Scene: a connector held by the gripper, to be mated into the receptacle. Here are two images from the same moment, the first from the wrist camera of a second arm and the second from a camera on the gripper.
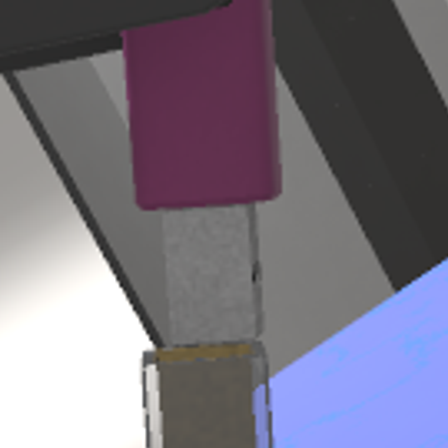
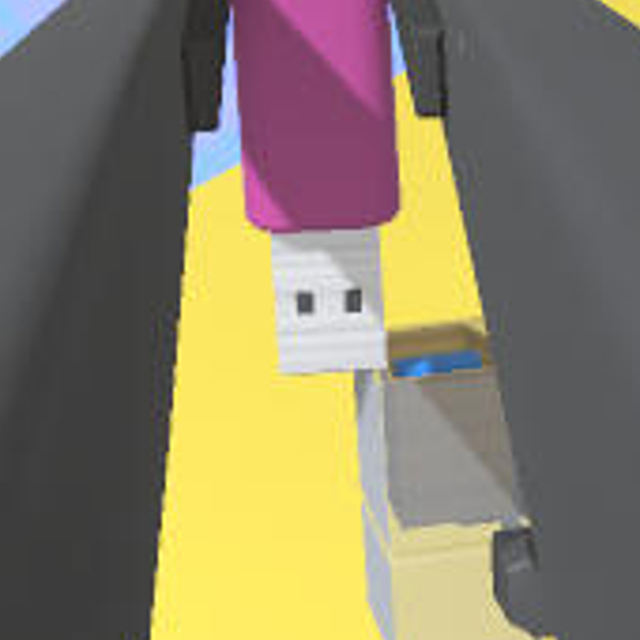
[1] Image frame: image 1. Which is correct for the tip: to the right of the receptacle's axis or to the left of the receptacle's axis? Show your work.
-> Tip at x=220, y=339, receptacle at x=203, y=353
Gap along the axis ≈ 0.2 mm
Pushed straight in, it lands at x=220, y=341
Its miss has a component of 17.9 px to the right
Scale that way ≈ 11.45 px/mm
Offset = 17.9 / 11.45 = 1.6 mm
So: right

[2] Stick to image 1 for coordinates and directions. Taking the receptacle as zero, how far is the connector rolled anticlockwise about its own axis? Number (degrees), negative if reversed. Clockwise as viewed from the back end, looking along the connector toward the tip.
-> -10

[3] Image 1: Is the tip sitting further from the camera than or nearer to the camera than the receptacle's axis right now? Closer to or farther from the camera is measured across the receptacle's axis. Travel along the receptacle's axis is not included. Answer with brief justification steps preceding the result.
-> Image 1: tip at x=220, y=339, receptacle at x=203, y=353
Image 2: tip at x=332, y=353, receptacle at x=436, y=350
Let g be the gap along the axis, d the offset away from image 1's camera, and s the offset to the right in image 1
s ≈ 1.6 mm
In image 1 it looks 1.1 mm out along the axis: 0.99 g + 0.12 d = 1.1
In image 2 it looks -7.9 mm across the axis (right is positive): -0.98 d - 0.22 s = -7.9
Solving: g = 0.2 mm, d = 7.7 mm
So: further
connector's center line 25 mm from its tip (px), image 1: x=199, y=52
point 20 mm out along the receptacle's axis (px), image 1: x=185, y=112
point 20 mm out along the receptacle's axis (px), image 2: x=423, y=97
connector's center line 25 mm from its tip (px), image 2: x=311, y=35
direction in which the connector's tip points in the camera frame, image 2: [0.07, 0.98, 0.17]
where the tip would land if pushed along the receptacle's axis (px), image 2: x=332, y=355
